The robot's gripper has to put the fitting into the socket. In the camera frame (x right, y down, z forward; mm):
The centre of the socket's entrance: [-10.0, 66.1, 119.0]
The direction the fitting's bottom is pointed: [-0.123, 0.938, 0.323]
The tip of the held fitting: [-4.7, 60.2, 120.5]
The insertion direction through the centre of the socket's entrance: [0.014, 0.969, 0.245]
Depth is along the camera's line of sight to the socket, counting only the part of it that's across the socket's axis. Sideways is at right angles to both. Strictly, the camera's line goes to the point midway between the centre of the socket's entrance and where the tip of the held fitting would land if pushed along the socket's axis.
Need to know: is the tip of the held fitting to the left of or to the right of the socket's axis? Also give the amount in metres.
Right, 0.0056 m

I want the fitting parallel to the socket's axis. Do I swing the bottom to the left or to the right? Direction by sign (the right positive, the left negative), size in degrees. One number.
7

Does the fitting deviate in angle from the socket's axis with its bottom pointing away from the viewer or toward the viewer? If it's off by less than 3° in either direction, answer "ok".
Away

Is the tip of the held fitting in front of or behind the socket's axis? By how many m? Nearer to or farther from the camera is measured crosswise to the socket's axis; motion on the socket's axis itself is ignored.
Behind, 0.0024 m
